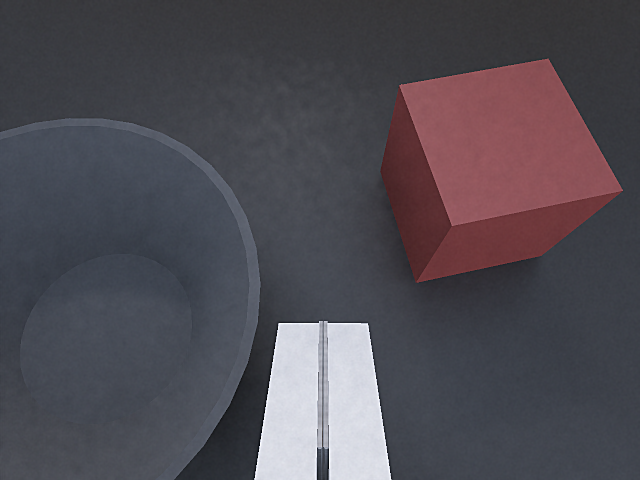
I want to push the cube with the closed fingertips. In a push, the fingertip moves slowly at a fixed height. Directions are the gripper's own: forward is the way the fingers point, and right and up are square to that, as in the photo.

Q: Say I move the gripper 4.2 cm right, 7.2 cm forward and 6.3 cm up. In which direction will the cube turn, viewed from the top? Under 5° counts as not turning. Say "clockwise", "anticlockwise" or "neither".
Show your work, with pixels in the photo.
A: The push goes from [323, 345] to [431, 101].
In the photo, it goes mostly up.
The center of mass is at [477, 179]. Projected to the push's height, it's at [495, 150].
The push's line passes left of the center of mass.
Pushing up, left of the center of mass, turns it clockwise.
Answer: clockwise

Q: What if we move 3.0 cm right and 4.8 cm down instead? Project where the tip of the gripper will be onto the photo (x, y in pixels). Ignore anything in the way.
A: [407, 455]

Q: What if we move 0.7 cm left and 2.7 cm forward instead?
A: [304, 296]

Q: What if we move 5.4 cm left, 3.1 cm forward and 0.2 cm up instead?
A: [177, 287]
